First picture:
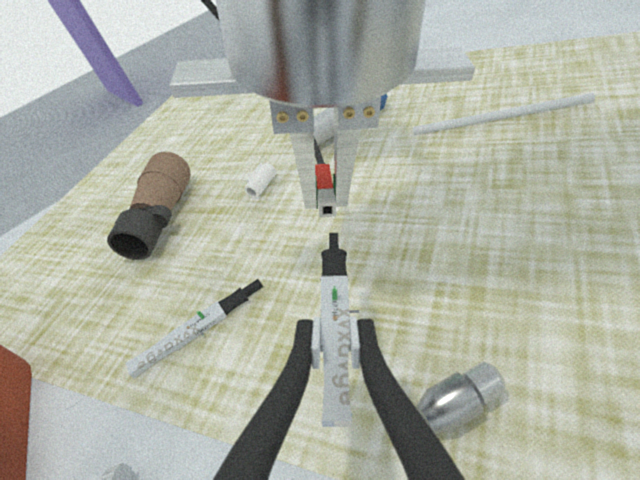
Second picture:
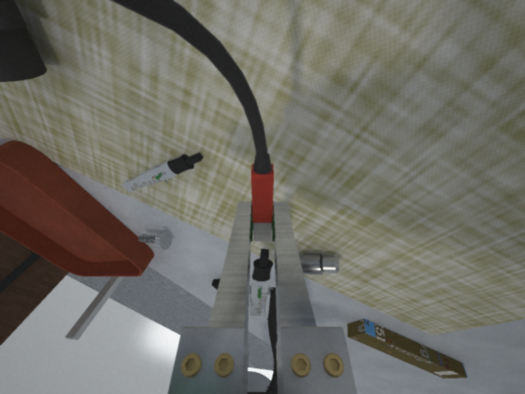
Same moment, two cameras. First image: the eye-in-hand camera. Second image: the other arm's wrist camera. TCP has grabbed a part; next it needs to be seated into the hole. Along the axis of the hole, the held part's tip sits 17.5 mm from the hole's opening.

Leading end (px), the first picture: (333, 235)
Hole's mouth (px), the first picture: (327, 210)
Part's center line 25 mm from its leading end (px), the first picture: (334, 275)
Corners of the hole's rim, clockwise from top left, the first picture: (322, 206), (332, 205), (332, 213), (322, 214)
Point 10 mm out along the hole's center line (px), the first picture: (329, 222)
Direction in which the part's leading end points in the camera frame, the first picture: [0.01, -0.68, 0.73]
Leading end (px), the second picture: (265, 252)
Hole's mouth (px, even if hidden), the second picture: (262, 234)
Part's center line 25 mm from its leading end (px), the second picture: (261, 274)
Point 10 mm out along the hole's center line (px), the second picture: (262, 247)
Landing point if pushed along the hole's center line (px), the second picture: (265, 230)
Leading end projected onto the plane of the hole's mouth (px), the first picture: (330, 213)
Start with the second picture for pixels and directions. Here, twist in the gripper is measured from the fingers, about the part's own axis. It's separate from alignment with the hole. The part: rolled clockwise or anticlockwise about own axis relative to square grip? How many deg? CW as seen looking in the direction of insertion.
Unclear from this view: somewhere between 4° clockwise and 29° anticlockwise. I'd look again from closer, or from another side.
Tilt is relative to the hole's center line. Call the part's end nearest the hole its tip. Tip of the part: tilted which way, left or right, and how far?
5° to the right
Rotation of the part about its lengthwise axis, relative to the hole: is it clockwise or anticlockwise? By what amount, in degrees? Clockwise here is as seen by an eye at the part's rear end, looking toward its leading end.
Hard to tell from this view: probably between 19° clockwise and 14° anticlockwise. A closer look or another angle would help.
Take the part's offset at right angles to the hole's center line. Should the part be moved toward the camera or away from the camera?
toward the camera
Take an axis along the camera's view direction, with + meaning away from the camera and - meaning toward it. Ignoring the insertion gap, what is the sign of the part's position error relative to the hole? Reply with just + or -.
+
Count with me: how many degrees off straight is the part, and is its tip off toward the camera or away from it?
2 degrees, toward the camera.
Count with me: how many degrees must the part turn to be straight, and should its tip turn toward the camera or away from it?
2 degrees, away from the camera.
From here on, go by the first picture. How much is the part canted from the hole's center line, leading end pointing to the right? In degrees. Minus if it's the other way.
5
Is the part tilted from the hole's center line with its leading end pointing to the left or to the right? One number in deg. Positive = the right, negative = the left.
5
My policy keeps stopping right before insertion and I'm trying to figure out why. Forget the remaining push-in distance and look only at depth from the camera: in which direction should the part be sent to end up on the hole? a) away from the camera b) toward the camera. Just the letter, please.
b
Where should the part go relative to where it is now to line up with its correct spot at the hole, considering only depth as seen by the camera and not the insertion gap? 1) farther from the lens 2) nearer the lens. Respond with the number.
2
